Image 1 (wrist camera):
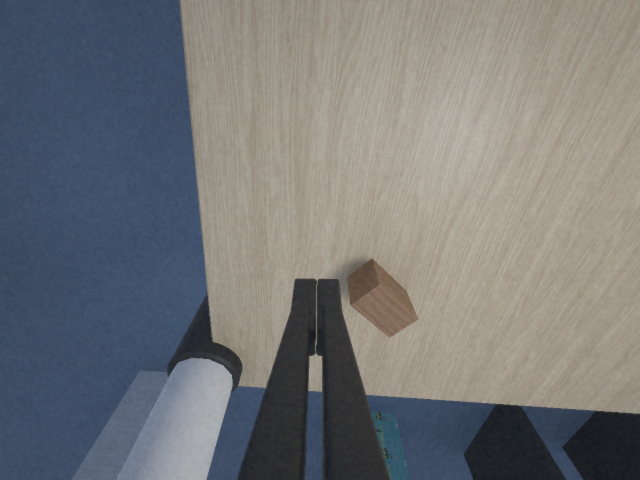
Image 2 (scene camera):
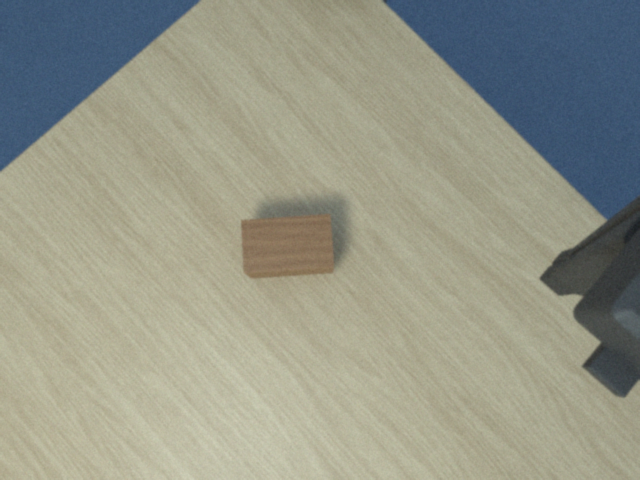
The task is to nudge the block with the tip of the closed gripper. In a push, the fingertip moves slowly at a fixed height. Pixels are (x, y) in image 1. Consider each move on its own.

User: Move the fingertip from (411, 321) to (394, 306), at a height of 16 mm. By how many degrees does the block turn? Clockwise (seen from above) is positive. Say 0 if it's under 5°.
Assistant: 0

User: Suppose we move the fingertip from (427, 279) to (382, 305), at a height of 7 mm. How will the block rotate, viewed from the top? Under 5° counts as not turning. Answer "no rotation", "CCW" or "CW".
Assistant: CW

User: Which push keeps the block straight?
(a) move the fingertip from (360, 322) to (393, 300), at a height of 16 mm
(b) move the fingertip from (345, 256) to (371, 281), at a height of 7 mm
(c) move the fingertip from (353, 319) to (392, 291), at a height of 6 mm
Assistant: (b)

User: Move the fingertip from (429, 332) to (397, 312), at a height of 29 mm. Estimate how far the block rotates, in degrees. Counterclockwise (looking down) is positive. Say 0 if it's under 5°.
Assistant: 0

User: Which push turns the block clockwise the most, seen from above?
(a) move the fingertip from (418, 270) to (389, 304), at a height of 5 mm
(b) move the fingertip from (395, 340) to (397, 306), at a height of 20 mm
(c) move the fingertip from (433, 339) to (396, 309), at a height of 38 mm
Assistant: (a)
